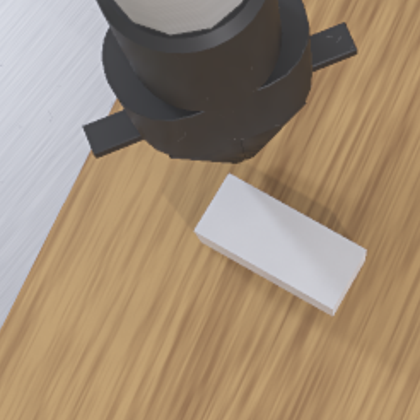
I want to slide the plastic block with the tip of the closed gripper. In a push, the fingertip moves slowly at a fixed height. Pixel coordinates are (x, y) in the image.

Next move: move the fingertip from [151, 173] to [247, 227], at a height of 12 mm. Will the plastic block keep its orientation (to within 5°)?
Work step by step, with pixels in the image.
In the image, it goes mostly right.
The center of mass is at [281, 245].
The push's line passes through the center of mass.
Pushing right, through the center of mass, slides it with almost no turn.
Answer: Yes
